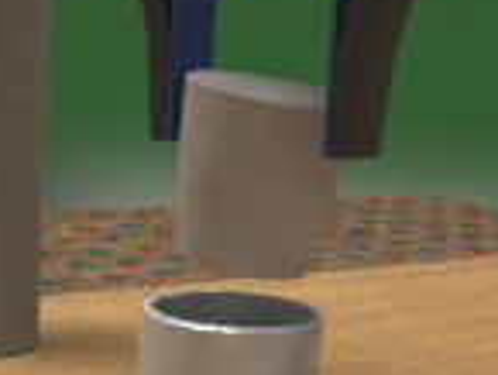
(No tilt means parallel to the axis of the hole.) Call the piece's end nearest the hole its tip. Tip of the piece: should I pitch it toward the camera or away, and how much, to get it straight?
Toward, 4°

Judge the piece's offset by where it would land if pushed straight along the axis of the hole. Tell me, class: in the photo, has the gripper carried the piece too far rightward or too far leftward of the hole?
It has carried it too far rightward.

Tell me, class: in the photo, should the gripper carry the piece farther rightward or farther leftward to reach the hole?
It should carry it farther leftward.

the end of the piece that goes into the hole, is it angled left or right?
left
